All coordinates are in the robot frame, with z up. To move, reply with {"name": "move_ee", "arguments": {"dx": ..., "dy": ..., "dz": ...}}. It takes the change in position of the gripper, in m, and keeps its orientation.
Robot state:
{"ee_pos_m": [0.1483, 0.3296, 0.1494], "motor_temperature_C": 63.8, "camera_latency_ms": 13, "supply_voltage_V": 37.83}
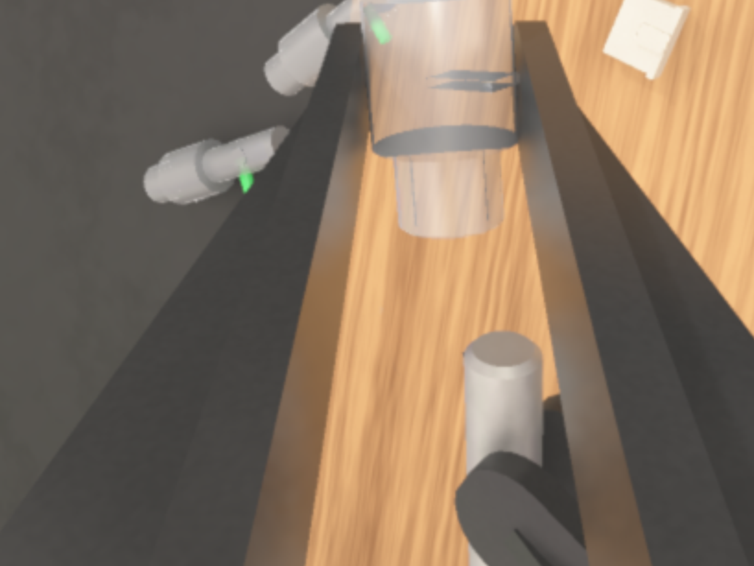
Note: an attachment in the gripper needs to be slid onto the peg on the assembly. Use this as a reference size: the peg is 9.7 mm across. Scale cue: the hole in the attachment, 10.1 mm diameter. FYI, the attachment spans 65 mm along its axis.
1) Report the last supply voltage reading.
37.83 V

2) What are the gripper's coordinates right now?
[0.1483, 0.3296, 0.1494]
